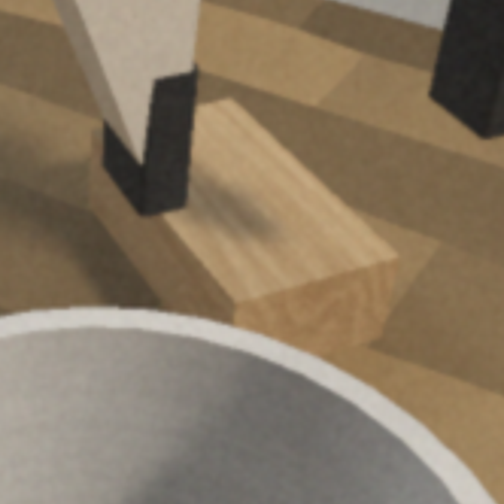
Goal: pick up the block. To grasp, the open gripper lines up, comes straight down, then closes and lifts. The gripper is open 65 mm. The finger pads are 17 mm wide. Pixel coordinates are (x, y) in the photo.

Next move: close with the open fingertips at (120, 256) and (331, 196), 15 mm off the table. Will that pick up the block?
Yes
